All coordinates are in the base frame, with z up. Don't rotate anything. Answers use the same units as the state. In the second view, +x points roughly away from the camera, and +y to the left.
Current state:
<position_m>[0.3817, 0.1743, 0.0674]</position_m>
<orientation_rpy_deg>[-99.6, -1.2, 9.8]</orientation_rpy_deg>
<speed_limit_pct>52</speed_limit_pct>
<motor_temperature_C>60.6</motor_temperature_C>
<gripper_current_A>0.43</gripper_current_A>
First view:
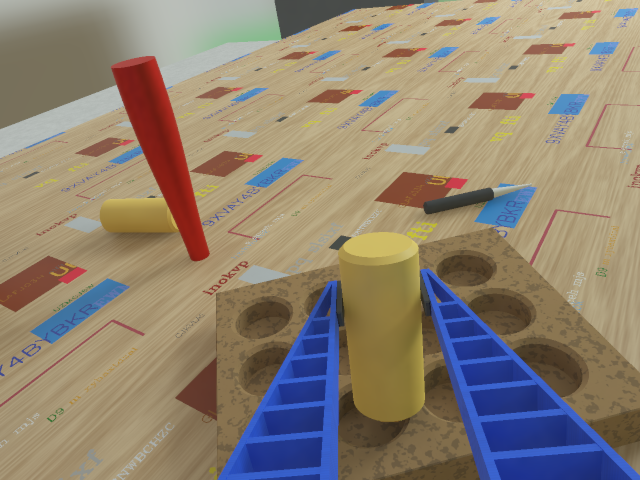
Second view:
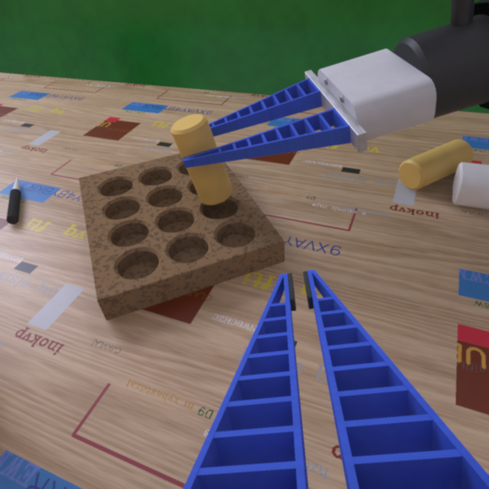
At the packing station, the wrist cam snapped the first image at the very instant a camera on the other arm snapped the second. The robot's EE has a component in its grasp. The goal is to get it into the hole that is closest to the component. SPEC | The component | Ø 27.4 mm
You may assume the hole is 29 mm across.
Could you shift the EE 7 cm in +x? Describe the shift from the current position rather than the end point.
[0.0700, 0.0000, 0.0000]
